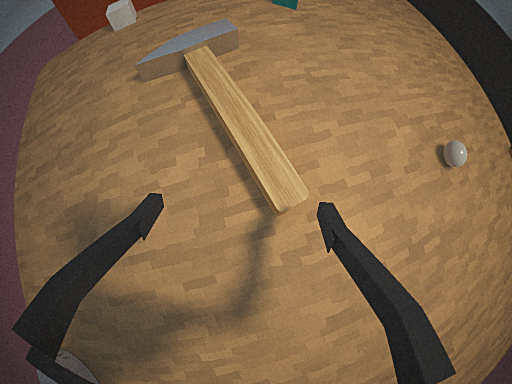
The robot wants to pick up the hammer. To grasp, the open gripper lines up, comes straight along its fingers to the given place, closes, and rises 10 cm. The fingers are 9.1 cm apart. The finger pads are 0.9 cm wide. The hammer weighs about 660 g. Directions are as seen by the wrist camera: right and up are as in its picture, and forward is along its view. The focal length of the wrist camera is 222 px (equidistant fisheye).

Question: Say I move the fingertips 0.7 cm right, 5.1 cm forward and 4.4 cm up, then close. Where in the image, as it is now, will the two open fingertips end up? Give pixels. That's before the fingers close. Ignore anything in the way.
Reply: (197, 144) and (308, 149)

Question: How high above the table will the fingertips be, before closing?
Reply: 1.1 cm

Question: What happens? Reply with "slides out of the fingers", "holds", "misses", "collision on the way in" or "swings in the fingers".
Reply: swings in the fingers

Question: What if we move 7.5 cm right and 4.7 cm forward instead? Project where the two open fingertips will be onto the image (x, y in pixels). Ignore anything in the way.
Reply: (281, 198) and (383, 203)

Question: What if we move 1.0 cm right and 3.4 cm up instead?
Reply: (179, 142) and (332, 150)
